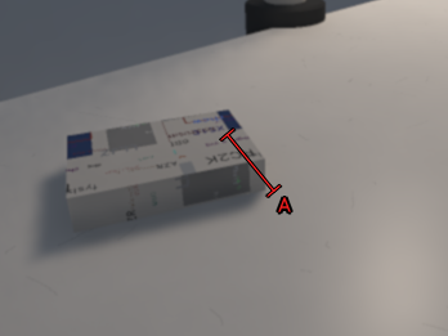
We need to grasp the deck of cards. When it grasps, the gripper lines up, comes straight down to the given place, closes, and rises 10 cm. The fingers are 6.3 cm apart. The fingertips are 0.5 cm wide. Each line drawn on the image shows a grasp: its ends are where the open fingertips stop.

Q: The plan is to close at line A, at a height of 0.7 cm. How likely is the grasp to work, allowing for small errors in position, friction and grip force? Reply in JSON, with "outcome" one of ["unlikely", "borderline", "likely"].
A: {"outcome": "unlikely"}
